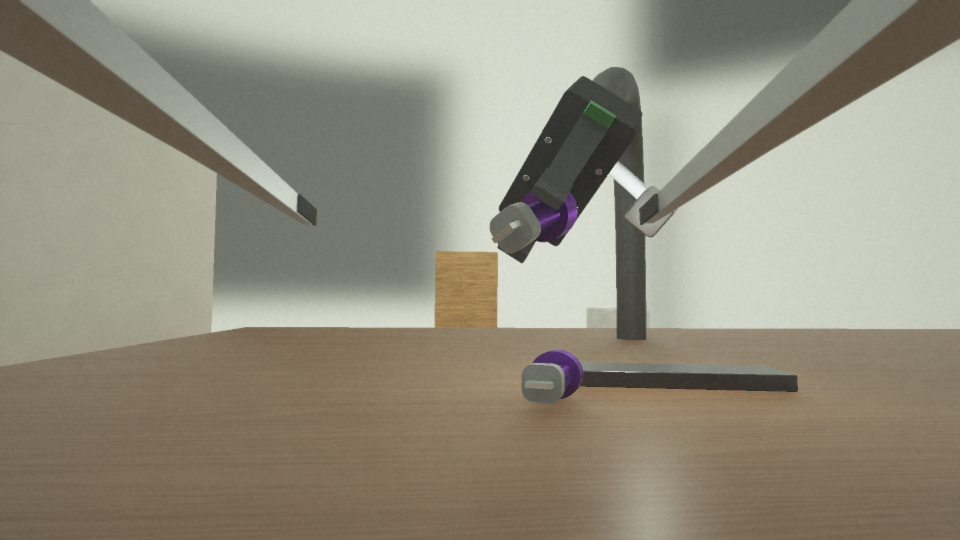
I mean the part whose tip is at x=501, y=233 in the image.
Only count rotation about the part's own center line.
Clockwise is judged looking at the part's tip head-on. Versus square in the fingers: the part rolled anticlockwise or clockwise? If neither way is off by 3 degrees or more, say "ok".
clockwise
